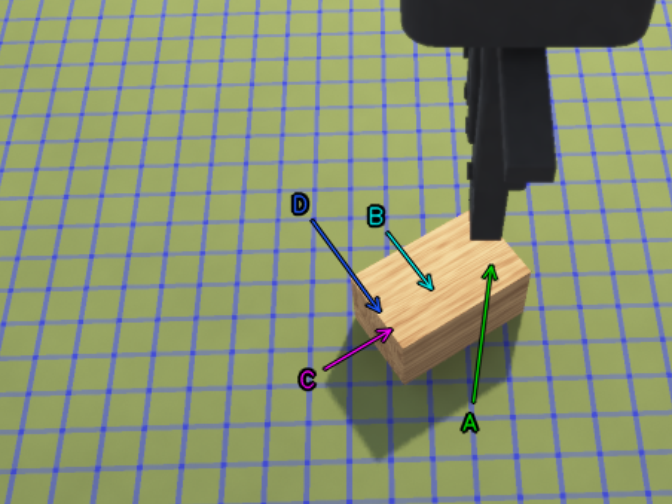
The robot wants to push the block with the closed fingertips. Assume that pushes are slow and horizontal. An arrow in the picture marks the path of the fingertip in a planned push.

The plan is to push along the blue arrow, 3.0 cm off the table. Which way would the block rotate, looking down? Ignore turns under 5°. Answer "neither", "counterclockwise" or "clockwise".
counterclockwise
